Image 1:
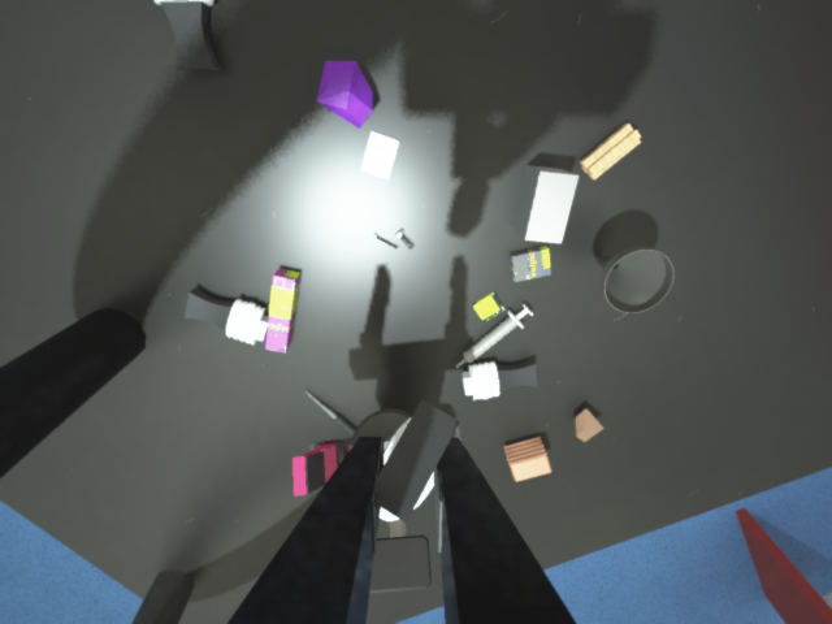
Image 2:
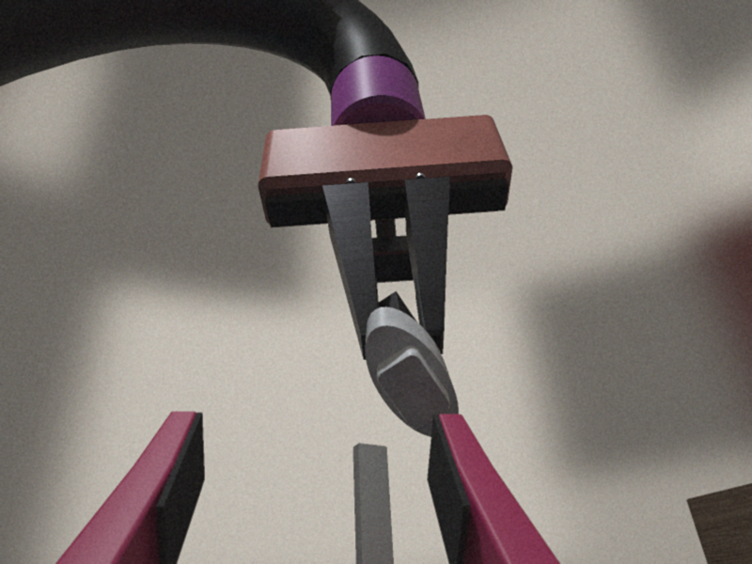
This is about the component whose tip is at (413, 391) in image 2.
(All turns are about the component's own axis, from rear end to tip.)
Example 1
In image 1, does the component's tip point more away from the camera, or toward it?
away
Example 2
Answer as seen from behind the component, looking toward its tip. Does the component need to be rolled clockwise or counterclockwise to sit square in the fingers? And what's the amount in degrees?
counterclockwise, 29.8°
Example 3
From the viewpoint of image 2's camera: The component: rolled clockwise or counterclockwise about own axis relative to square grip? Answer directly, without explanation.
counterclockwise
